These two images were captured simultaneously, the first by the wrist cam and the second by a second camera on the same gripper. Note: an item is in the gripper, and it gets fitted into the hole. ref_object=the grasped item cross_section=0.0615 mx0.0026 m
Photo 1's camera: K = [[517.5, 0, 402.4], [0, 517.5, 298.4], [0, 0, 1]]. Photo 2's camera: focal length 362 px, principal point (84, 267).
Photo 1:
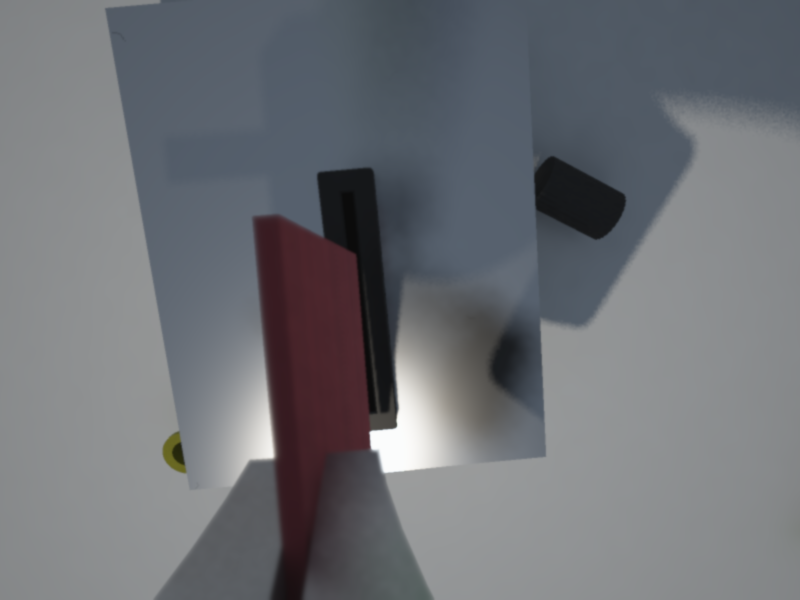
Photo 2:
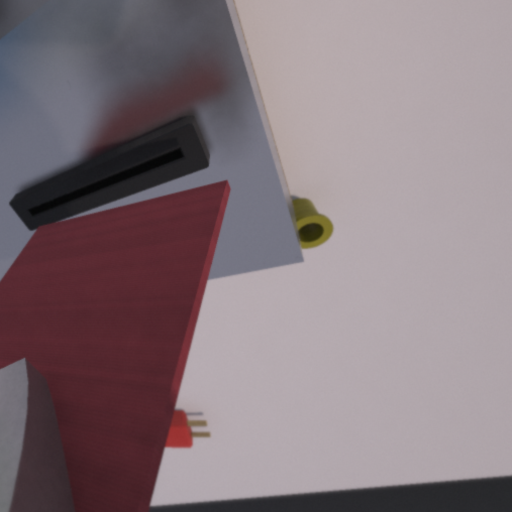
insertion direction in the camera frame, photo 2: [0.28, -0.68, 0.68]
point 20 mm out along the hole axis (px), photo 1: (353, 322)

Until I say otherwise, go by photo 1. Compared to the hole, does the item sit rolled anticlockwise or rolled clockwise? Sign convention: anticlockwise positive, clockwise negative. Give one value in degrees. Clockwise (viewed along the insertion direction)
-1

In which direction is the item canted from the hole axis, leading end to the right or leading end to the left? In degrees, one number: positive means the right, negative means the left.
2

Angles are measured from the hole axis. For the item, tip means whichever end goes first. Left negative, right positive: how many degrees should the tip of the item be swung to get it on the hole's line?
-2°
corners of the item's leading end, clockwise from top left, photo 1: (345, 255), (356, 255), (377, 510), (366, 510)
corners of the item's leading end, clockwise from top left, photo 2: (39, 226), (227, 179), (230, 188), (43, 231)
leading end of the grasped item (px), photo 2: (117, 210)
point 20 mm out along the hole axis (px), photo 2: (78, 222)
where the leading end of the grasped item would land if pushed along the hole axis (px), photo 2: (132, 171)
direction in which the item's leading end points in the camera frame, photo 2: [0.39, -0.71, 0.58]
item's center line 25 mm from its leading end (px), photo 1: (348, 409)
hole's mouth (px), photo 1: (358, 306)

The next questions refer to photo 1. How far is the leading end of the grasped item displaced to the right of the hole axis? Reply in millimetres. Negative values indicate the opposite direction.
2

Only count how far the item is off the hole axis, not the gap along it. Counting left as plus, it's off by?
-2 mm

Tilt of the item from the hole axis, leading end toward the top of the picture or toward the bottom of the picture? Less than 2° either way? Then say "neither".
down

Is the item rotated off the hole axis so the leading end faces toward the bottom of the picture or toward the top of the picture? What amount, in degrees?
8° down
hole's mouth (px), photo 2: (95, 187)

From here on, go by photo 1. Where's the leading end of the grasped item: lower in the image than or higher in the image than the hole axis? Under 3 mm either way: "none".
lower

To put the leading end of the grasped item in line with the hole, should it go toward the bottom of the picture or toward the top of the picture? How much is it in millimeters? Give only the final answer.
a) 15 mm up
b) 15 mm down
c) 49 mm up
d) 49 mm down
a
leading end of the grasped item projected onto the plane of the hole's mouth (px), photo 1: (365, 357)
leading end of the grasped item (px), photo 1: (361, 384)
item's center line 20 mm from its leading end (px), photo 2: (90, 261)

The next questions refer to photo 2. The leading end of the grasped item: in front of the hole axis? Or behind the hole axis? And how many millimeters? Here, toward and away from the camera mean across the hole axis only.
11 mm in front

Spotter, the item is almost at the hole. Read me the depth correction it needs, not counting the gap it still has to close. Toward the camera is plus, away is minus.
-11 mm
